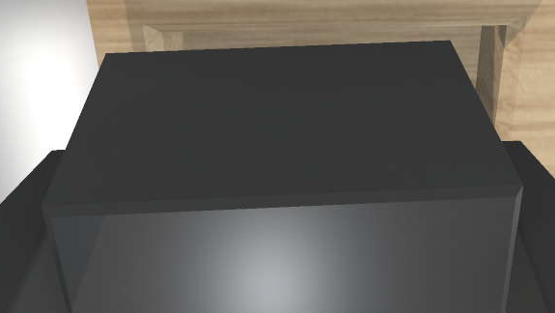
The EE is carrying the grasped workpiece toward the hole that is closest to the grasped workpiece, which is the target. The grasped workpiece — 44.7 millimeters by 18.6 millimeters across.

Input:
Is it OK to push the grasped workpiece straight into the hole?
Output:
No. Swing the grasped workpiece's tail end 3 degrees left, pivoting on its leading end. Shift the grasped workpiece 7 mm right. Then slide it straight in.

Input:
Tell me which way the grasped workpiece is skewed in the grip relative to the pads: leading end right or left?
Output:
Left

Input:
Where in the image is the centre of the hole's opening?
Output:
[335, 102]

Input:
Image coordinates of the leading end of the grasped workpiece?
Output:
[282, 109]

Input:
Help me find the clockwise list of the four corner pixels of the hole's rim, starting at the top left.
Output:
[159, 38], [509, 30], [493, 161], [177, 167]

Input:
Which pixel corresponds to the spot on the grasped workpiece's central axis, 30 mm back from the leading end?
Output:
[286, 231]

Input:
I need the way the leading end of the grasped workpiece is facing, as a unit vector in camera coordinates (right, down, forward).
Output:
[-0.05, -0.56, 0.83]

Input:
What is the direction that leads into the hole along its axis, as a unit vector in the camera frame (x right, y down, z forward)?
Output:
[-0.01, -0.59, 0.81]

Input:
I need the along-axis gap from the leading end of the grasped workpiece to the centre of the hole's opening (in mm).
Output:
1 mm

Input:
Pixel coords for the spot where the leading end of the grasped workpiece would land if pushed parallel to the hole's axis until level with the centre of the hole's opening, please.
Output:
[282, 104]
